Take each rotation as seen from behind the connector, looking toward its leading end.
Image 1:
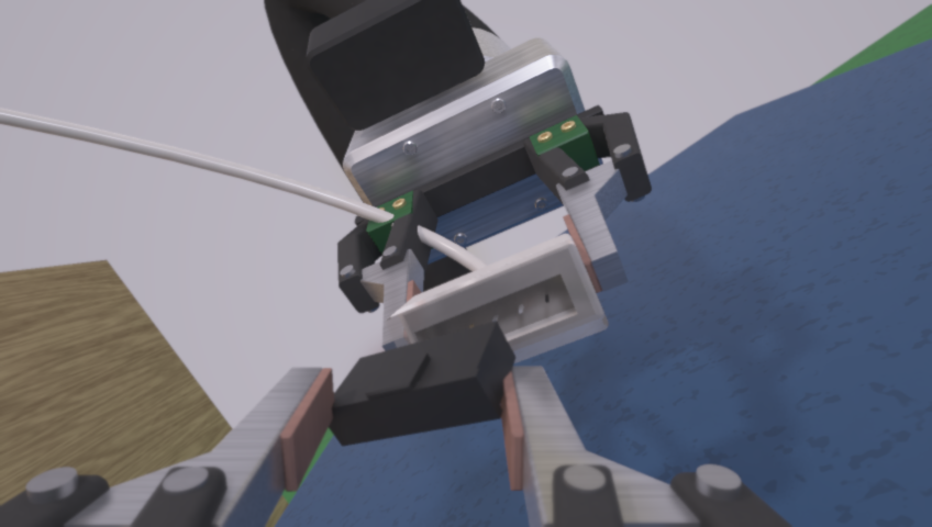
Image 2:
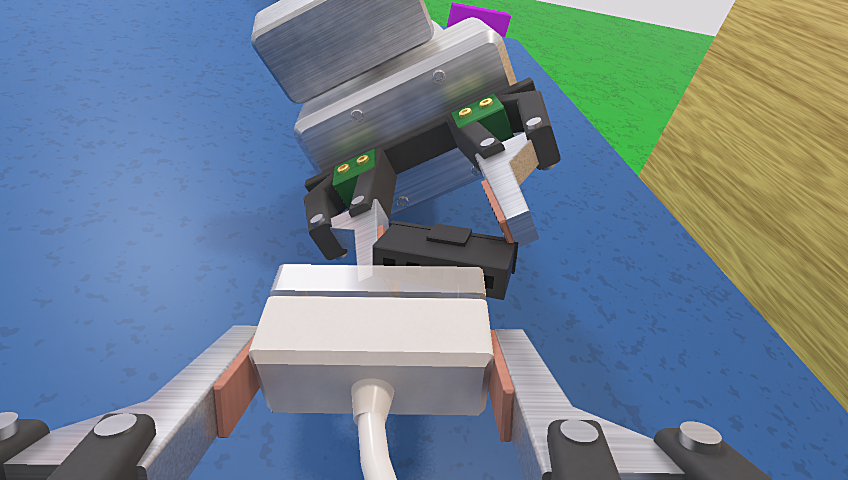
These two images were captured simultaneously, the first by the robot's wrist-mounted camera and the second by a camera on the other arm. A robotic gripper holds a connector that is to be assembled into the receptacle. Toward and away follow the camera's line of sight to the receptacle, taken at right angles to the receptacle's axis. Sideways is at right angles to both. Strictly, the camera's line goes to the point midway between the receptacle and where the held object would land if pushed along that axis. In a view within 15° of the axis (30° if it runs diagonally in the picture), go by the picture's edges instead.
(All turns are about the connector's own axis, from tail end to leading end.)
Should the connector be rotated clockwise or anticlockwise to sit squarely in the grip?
Clockwise
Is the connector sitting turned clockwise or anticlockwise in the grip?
Anticlockwise
